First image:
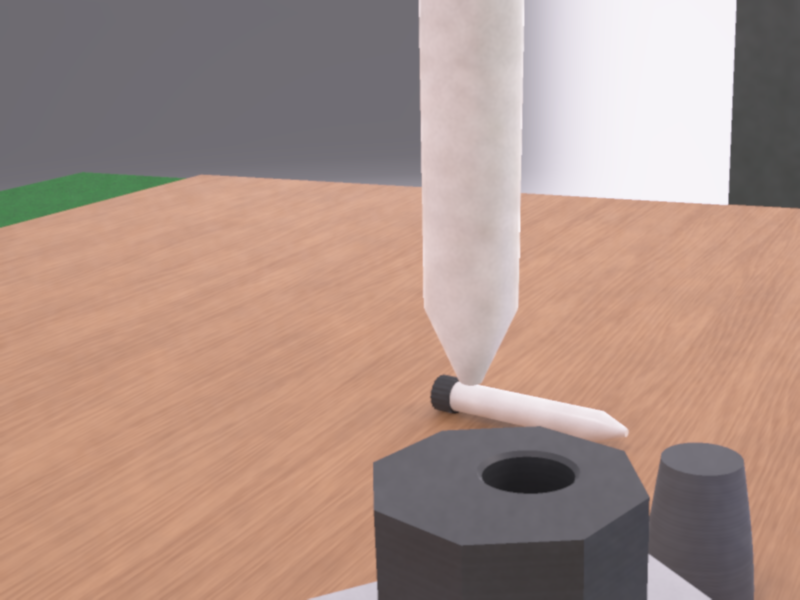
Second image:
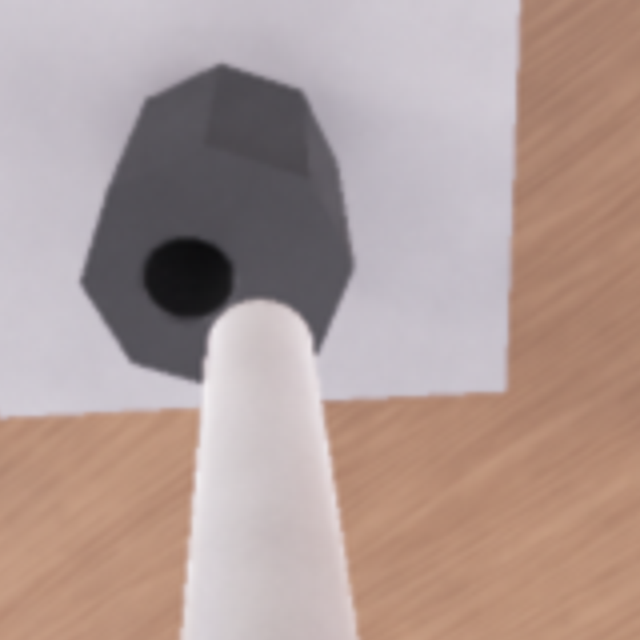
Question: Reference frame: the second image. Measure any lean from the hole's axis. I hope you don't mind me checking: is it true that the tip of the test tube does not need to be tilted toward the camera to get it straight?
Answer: No

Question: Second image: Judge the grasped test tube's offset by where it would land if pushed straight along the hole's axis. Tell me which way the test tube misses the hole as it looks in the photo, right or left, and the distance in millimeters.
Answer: Right, 14.1 millimeters

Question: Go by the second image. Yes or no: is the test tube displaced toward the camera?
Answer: Yes
